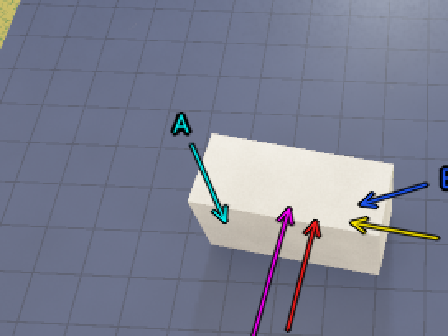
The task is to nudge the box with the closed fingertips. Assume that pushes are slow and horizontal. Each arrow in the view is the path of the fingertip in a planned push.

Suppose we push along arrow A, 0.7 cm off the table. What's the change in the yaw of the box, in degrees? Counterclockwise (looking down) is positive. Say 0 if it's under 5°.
18

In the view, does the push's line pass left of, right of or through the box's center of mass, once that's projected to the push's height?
Left of it

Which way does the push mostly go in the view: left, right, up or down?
down

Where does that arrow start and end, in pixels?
From [191, 145] to [224, 221]
